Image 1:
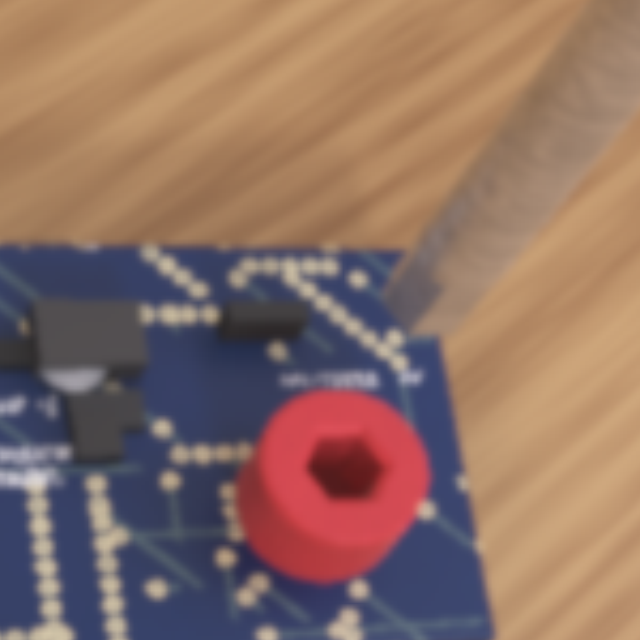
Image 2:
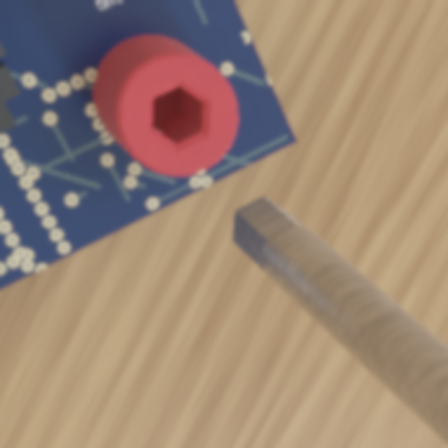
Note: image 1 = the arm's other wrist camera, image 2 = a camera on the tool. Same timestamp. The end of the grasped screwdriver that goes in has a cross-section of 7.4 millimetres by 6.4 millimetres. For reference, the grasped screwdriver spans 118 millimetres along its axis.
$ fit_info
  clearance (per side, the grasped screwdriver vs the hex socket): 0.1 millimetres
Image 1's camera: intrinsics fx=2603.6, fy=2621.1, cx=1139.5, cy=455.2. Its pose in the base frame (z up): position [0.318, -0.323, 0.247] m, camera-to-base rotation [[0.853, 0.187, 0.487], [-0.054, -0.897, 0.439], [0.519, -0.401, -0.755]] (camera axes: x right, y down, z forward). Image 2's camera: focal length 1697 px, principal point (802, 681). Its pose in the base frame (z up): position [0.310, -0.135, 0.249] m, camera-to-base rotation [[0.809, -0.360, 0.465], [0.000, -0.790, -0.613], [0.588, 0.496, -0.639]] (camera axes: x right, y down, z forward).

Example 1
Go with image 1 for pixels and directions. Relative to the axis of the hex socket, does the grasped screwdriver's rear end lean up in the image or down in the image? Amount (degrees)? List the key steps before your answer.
Tip at (422, 302)
30 mm back along its center line: (551, 135)
If it were straight, that would be at (548, 121)
The difference has a component of 13.1 px down in the image
At about 11.3 px/mm, that's 13.1 / 11.3 = 1.2 mm
Its rear end leans asin(1.2 / 30) = 2° that way, so its tip points up in the image
Answer: 2° down
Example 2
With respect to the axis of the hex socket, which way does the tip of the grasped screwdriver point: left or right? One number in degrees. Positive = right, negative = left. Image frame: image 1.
-1
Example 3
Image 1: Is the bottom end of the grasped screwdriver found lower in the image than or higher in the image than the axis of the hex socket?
Lower
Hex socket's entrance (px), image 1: (346, 464)
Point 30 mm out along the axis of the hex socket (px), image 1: (448, 323)
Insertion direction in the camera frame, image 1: [-0.52, 0.40, 0.75]
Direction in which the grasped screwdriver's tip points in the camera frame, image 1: [-0.53, 0.36, 0.77]
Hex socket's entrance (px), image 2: (179, 116)
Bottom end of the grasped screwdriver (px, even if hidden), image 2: (258, 225)
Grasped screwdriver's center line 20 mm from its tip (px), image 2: (331, 290)
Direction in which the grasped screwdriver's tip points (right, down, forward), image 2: [-0.60, -0.52, 0.61]
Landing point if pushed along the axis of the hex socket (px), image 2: (153, 136)
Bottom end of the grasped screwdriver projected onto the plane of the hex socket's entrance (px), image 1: (303, 474)
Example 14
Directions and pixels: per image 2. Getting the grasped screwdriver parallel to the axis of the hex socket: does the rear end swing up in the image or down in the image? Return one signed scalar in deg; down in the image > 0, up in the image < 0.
-2
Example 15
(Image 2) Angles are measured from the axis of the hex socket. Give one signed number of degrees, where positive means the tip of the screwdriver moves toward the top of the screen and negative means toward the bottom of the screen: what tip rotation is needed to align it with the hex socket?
-2
